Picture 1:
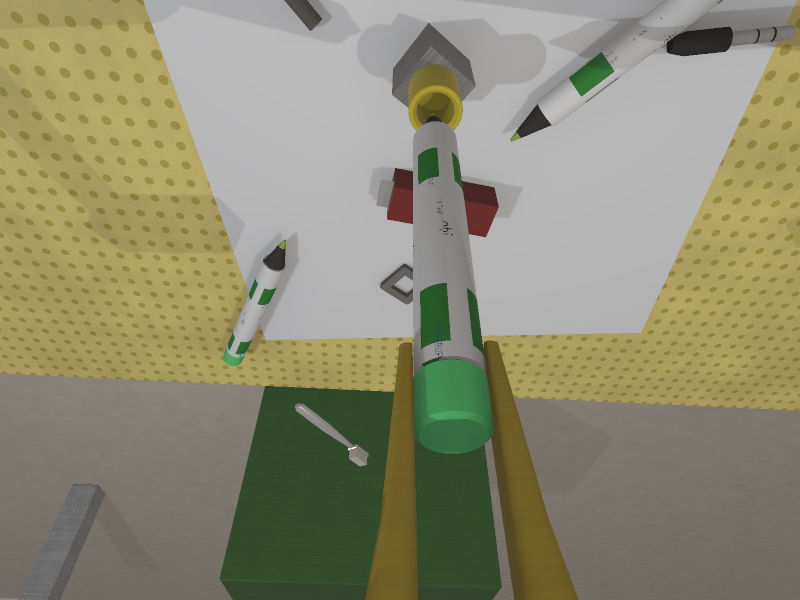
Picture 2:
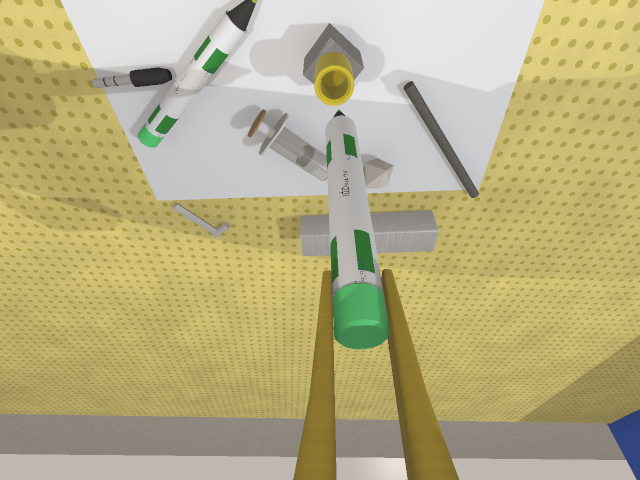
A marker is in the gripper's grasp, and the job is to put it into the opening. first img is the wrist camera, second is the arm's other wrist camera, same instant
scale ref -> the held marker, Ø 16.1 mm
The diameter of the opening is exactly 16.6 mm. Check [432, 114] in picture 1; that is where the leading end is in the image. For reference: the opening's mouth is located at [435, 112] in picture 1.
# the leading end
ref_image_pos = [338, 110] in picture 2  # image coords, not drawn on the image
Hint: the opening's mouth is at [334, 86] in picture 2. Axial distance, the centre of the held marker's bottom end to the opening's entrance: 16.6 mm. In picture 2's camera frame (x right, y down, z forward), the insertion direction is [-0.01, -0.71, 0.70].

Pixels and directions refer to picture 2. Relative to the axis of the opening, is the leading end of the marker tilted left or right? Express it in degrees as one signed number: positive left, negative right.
0
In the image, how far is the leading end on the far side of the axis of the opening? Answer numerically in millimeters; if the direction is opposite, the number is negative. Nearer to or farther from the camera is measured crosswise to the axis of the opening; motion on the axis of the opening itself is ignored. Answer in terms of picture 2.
7
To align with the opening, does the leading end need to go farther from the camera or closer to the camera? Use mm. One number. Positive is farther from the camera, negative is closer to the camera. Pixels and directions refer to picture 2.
-7
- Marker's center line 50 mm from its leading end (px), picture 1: [437, 183]
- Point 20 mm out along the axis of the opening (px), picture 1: [437, 135]
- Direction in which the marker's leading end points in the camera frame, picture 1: [0.02, -0.71, 0.70]
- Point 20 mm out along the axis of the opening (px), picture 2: [335, 101]
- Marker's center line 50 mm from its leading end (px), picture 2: [343, 159]
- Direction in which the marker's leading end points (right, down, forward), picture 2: [-0.02, -0.72, 0.70]
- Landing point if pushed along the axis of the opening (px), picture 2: [337, 98]
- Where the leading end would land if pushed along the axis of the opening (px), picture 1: [431, 97]
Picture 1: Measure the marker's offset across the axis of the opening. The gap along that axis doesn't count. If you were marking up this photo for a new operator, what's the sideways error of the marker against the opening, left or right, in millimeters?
Left, 1 mm
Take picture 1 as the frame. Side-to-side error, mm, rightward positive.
-1 mm
